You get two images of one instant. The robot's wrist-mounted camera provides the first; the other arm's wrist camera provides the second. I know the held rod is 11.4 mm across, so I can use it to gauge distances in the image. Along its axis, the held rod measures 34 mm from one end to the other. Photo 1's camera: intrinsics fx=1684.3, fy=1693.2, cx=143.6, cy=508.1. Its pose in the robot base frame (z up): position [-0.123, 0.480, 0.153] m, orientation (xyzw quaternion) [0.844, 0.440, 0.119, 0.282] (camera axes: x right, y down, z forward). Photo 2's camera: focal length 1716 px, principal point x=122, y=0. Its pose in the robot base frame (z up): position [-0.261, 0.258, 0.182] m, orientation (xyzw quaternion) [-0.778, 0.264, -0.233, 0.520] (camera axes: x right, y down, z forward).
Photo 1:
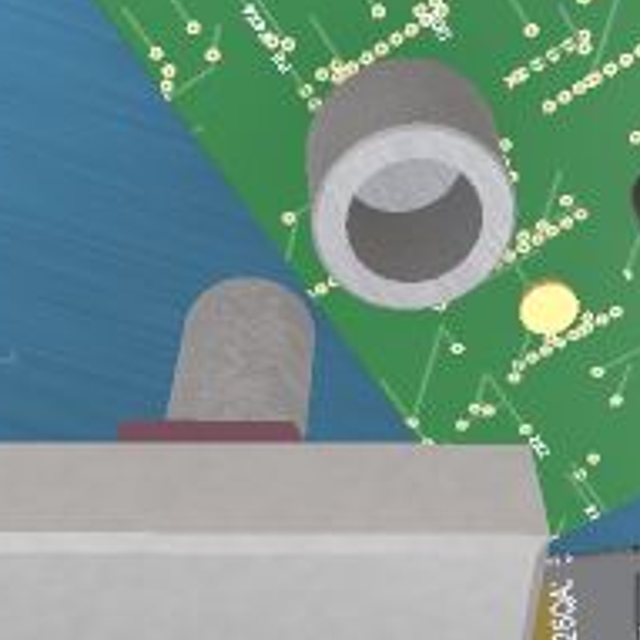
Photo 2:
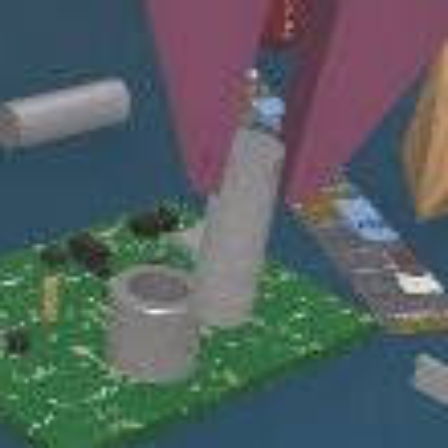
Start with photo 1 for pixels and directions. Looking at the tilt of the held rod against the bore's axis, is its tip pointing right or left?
right
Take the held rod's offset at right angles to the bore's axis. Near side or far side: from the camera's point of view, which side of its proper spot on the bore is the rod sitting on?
Far side
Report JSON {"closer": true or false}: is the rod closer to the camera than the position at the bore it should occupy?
{"closer": false}
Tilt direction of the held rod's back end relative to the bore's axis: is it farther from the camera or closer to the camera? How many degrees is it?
farther, 2 degrees
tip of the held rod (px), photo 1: x=249, y=334
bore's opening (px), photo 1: x=414, y=222
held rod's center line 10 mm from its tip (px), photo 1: x=239, y=399
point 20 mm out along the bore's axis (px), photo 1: x=435, y=339
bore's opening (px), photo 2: x=158, y=287
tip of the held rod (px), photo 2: x=219, y=308
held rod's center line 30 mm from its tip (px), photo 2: x=248, y=165
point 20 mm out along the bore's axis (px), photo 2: x=169, y=191
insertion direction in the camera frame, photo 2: [-0.09, 0.93, 0.35]
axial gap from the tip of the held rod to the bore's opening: 4 mm
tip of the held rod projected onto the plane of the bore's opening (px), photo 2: x=216, y=328
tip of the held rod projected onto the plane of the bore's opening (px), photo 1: x=249, y=311
